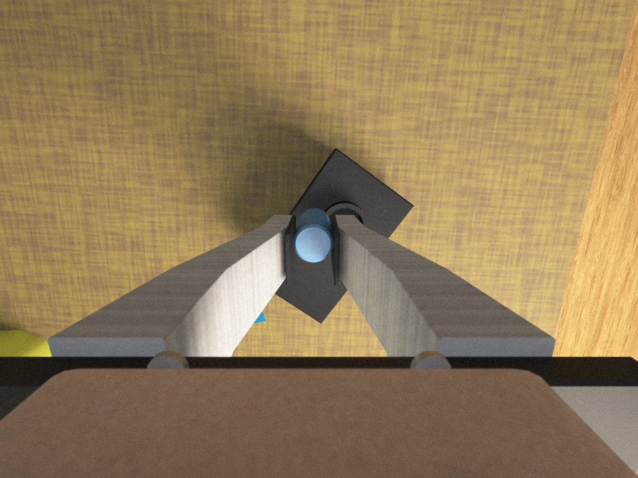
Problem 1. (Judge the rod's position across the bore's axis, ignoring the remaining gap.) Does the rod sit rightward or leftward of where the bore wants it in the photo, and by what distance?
Leftward, 17 mm

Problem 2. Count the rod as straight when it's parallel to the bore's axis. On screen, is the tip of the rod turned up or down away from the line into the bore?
up

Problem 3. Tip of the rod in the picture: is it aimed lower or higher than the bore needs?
higher

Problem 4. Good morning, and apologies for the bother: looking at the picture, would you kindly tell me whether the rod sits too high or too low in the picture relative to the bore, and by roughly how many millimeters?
Too high, by 3 mm
